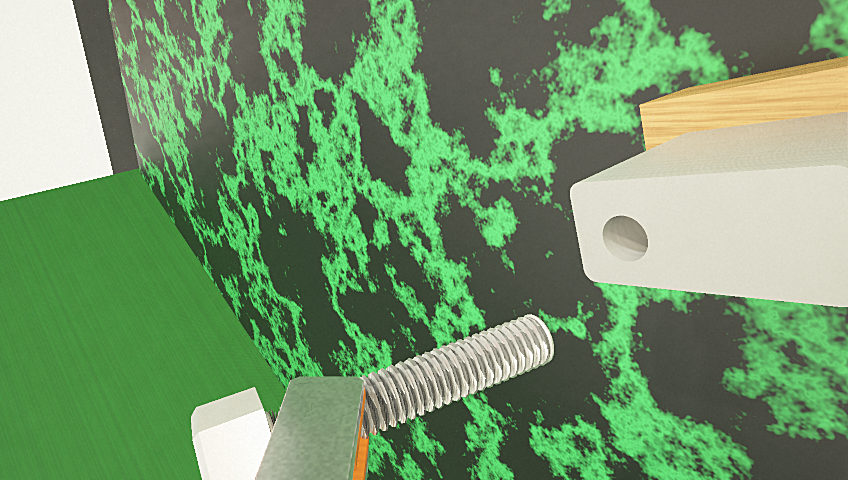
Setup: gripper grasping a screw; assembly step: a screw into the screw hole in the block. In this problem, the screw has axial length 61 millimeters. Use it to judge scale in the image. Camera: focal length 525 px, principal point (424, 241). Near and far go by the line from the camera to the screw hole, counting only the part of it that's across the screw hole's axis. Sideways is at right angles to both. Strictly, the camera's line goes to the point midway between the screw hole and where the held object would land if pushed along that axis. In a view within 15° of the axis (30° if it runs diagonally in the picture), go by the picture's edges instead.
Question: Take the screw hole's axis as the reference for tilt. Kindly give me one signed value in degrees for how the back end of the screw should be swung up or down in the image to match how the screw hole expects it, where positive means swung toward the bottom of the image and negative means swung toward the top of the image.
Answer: +11°
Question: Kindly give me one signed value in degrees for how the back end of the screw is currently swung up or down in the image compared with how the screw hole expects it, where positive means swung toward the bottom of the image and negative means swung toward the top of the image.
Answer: -11°
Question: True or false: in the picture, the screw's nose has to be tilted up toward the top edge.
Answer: True
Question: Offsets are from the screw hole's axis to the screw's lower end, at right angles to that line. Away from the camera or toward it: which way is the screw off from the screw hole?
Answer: away
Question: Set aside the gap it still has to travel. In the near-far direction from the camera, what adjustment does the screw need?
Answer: Move it nearer the camera.
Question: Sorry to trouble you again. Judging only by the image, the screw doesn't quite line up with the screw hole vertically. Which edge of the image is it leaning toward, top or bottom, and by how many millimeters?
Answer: Bottom, 7.0 mm
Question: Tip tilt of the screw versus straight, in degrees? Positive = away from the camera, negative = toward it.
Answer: -9°
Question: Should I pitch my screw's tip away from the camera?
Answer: Yes.
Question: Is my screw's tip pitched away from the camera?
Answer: No.
